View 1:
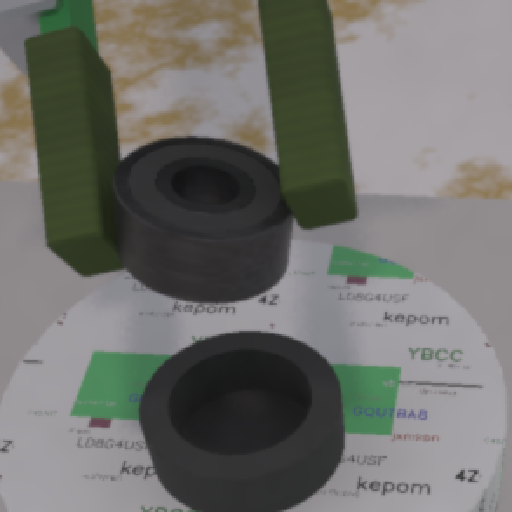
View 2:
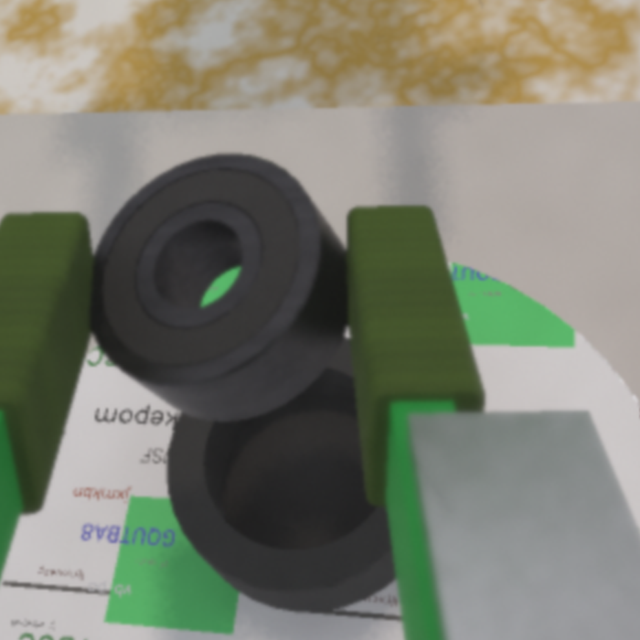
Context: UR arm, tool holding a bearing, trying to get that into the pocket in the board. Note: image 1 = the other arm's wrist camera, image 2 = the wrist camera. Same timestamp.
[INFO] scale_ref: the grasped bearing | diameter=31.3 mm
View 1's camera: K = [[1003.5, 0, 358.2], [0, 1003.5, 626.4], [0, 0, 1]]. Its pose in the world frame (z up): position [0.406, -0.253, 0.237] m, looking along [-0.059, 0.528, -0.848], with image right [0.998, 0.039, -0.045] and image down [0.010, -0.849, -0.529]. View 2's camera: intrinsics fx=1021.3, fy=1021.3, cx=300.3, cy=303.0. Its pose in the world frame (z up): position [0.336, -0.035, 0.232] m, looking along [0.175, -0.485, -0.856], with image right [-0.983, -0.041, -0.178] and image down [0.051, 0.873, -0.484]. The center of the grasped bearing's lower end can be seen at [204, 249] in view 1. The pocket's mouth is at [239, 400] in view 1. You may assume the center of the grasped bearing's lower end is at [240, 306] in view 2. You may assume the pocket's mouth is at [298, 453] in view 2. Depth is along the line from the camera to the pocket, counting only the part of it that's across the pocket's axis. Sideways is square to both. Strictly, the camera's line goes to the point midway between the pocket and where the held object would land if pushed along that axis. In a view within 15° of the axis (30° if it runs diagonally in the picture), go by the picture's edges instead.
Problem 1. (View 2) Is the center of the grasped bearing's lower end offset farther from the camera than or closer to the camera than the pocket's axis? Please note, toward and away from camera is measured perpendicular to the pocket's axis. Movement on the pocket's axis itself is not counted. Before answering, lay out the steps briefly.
View 2: leading end at [240, 306], pocket at [298, 453]
View 1: leading end at [204, 249], pocket at [239, 400]
Let g be the gap along the axis, d the offset away from view 2's camera, and s the offset to the right in view 2
s ≈ 1.8 mm
In view 2 it looks 20.2 mm out along the axis: 0.4 g + 0.92 d - 0.01 s = 20.2
In view 1 it looks 27.6 mm out along the axis: 0.71 g - 0.68 d - 0.15 s = 27.6
Solving: g = 42.6 mm, d = 3.5 mm
Answer: Farther
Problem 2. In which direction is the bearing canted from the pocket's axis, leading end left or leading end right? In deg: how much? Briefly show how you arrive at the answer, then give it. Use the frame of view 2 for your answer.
Leading end at [240, 306]
10 mm back along its center line: [207, 273]
If it were straight, that would be at [222, 267]
The difference has a component of 16.1 px left
At about 8.21 px/mm, that's 16.1 / 8.21 = 2.0 mm
Its tail end leans asin(2.0 / 10) = 12° that way, so its leading end points right
Answer: 12 degrees right
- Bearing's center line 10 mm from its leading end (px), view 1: [205, 199]
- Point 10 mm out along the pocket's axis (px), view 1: [233, 366]
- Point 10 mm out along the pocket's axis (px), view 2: [286, 430]
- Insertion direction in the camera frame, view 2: [0.18, 0.48, 0.86]
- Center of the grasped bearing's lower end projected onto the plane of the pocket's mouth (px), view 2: [299, 430]
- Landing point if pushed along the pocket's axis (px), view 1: [238, 413]
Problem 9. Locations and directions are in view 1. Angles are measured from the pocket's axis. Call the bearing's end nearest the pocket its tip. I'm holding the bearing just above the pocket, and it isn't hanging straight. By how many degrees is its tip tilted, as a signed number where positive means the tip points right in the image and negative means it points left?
-11°
